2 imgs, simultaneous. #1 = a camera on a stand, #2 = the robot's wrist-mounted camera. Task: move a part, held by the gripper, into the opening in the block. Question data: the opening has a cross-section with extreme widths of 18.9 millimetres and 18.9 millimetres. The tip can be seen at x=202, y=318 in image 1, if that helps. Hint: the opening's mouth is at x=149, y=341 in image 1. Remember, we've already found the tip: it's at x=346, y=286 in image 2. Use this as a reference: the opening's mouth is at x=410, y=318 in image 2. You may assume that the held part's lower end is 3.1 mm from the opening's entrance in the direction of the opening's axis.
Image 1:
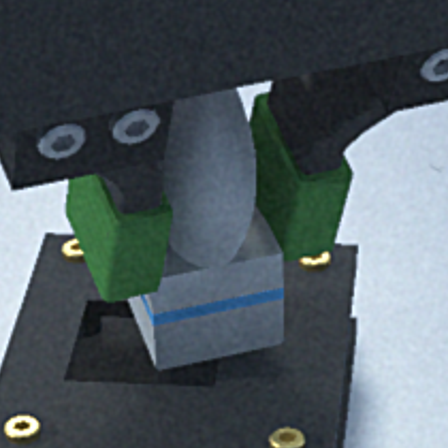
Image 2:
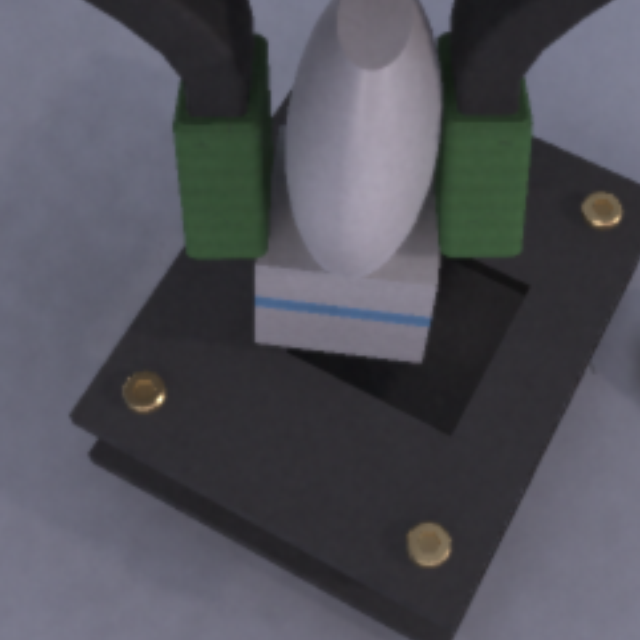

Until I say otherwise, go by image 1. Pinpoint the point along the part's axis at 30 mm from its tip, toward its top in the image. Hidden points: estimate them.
x=193, y=124
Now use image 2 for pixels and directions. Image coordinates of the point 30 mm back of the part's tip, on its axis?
x=366, y=97
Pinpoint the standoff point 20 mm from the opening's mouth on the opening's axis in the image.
x=420, y=226
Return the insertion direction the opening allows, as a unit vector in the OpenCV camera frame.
[0.00, 0.50, 0.87]
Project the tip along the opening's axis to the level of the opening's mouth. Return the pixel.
x=346, y=299
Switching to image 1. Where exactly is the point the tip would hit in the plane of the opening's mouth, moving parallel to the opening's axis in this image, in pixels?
x=203, y=338
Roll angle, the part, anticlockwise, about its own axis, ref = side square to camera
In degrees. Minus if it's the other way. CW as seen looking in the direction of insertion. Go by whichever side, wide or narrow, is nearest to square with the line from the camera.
14
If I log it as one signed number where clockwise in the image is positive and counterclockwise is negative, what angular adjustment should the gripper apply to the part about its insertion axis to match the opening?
22°
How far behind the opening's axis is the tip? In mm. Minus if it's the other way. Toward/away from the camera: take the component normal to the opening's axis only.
0
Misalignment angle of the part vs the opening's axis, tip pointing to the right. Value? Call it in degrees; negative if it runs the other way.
1
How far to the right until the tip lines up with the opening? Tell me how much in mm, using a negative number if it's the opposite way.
-7
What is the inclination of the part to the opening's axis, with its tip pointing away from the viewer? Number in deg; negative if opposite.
7
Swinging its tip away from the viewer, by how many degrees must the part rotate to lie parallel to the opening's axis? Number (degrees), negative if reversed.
-7
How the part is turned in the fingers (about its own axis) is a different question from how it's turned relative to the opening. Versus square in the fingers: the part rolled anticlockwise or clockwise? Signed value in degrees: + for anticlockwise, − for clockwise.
-6
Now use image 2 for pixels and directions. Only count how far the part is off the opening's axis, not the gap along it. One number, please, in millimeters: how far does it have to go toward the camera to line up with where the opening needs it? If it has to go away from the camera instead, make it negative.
+2 mm
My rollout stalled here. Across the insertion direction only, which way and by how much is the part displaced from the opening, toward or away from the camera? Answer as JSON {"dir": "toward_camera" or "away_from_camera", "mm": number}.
{"dir": "away_from_camera", "mm": 2}
